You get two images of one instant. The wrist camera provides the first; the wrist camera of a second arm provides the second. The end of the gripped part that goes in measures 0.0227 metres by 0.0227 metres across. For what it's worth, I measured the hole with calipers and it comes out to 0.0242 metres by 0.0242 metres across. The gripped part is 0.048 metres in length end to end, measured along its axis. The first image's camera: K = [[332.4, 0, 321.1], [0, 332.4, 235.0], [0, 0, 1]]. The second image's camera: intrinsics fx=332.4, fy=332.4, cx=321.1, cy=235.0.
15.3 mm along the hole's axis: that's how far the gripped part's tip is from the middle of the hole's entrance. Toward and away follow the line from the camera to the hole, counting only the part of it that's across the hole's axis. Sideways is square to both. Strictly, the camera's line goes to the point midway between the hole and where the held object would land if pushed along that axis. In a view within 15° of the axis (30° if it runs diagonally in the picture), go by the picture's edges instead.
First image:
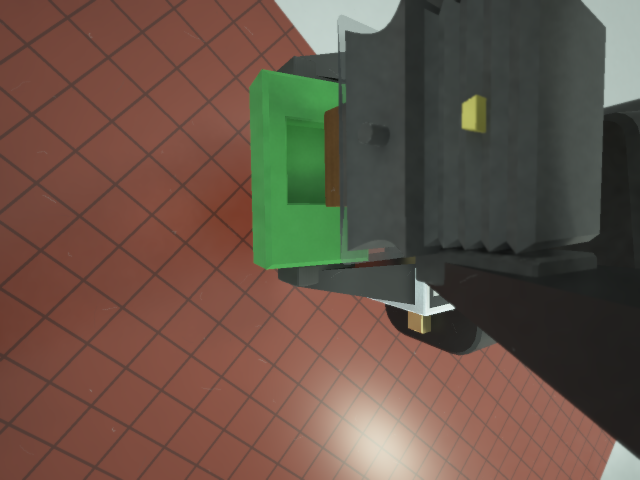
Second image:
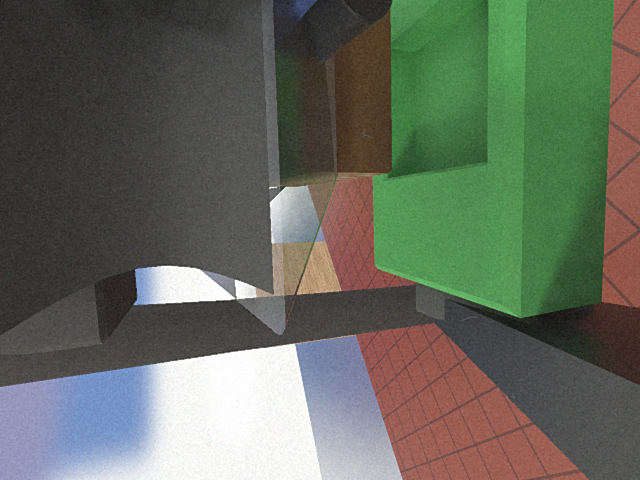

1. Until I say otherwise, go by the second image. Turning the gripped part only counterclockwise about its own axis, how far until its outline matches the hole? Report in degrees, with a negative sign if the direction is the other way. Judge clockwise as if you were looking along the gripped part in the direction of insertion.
0
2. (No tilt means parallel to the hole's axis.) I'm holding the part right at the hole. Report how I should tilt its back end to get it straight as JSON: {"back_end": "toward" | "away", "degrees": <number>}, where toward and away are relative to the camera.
{"back_end": "away", "degrees": 10}
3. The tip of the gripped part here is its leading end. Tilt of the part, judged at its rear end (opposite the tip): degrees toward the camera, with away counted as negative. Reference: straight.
10°
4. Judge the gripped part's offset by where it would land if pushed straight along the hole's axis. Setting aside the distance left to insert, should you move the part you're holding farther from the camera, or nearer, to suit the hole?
Farther
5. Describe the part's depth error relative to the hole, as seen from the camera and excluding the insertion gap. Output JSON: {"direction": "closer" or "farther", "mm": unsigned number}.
{"direction": "closer", "mm": 2.5}
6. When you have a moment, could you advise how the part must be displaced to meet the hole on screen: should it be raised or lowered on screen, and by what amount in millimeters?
Raised, 1.5 mm
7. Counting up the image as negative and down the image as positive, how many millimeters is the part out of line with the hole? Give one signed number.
+1.5 mm
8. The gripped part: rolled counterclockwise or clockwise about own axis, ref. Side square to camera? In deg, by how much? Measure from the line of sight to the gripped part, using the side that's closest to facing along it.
20 degrees counterclockwise
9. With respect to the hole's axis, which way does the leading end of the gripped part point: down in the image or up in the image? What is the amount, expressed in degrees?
4 degrees down
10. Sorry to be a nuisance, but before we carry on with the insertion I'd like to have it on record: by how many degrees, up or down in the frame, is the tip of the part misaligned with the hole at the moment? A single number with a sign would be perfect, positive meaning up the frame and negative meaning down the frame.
-4°
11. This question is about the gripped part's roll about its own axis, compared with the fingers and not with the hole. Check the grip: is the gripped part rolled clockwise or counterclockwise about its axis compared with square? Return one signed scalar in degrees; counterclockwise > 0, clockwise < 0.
0
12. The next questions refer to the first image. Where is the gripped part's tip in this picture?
(357, 164)
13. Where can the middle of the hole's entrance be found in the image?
(325, 163)
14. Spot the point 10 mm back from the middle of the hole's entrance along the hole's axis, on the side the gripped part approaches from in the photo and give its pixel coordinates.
(341, 158)
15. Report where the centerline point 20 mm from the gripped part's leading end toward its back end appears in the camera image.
(420, 151)
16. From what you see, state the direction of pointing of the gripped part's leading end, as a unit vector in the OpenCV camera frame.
[-0.59, -0.04, 0.80]
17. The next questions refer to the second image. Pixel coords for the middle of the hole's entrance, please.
(423, 93)
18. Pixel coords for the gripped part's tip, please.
(337, 98)
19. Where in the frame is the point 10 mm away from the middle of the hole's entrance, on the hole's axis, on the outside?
(365, 88)
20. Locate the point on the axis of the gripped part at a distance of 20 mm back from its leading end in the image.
(180, 72)
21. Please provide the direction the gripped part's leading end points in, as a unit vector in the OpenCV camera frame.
[0.87, -0.07, 0.50]
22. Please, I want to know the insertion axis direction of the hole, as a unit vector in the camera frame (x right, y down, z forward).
[0.94, -0.07, 0.33]
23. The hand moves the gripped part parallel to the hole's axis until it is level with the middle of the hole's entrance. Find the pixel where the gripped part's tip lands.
(431, 105)
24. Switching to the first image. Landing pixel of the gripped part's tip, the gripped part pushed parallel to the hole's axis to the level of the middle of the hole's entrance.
(330, 171)
